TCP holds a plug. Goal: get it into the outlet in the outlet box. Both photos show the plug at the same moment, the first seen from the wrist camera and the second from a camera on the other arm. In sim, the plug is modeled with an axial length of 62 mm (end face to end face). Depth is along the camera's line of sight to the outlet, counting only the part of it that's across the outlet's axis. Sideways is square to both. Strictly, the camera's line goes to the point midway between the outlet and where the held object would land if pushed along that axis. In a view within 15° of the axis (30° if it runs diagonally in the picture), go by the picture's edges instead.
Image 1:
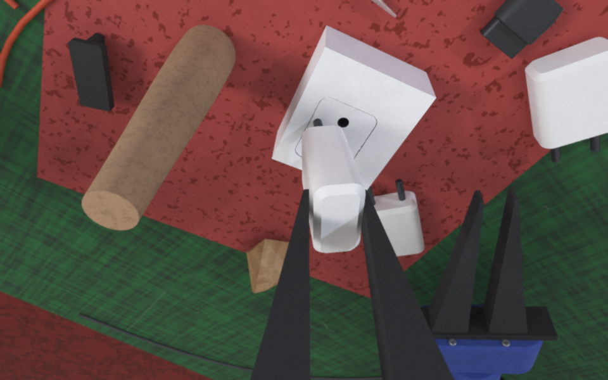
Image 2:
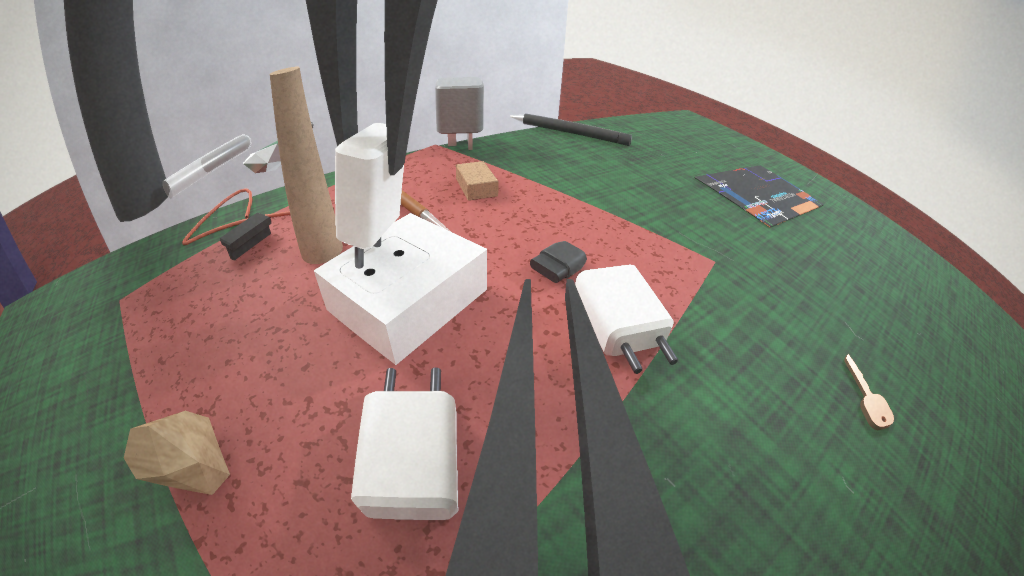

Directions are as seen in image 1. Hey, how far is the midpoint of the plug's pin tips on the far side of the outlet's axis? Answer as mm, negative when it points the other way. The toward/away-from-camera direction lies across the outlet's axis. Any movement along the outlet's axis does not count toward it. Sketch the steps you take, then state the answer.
Image 1: tip at (317,138), outlet at (334,137)
Image 2: tip at (368,255), outlet at (384,262)
Let g be the gap along the axis, d the offset away from image 1's camera, and s the offset to the right in image 1
s ≈ -8.8 mm
In image 1 it looks 0.8 mm out along the axis: 0.56 g + 0.83 d + 0.03 s = 0.8
In image 2 it looks 4.8 mm out along the axis: 0.81 g - 0.5 d - 0.32 s = 4.8
Solving: g = 2.3 mm, d = -0.3 mm
Answer: -0.3
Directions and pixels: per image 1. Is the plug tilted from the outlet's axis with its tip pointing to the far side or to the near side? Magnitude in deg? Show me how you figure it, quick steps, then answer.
Tip at (317,138)
50 mm back along its center line: (333,203)
If it were straight, that would be at (312,208)
The difference has a component of 4.3 px to the near side
At about 1.77 px/mm, that's 4.3 / 1.77 = 2.4 mm
Its back end leans asin(2.4 / 50) = 3° that way, so its tip points to the far side
Answer: 3 degrees to the far side
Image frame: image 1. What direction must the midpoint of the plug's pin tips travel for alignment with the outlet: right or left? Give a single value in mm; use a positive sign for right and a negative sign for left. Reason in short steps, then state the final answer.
Tip at (317,138), outlet at (334,137)
Gap along the axis ≈ 2.3 mm
Pushed straight in, it lands at (317,136)
Its miss has a component of 17.4 px left
Scale that way ≈ 1.98 px/mm
Offset = 17.4 / 1.98 = 8.8 mm
Answer: 8.8
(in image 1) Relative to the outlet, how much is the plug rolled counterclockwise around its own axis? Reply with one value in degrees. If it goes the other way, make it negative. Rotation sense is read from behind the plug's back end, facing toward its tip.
24
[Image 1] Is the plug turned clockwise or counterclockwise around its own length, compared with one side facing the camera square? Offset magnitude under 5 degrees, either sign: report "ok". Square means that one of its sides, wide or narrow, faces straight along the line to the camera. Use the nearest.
clockwise
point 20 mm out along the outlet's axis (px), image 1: (334,161)
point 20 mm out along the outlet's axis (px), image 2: (378,227)
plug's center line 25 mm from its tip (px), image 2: (369,212)
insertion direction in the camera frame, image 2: [-0.05, 0.77, 0.64]
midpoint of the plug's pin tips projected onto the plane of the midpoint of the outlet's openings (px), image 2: (369,259)
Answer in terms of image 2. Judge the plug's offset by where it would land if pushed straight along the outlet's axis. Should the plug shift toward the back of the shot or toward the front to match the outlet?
Toward the front
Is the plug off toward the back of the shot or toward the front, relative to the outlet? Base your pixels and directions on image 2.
Toward the back
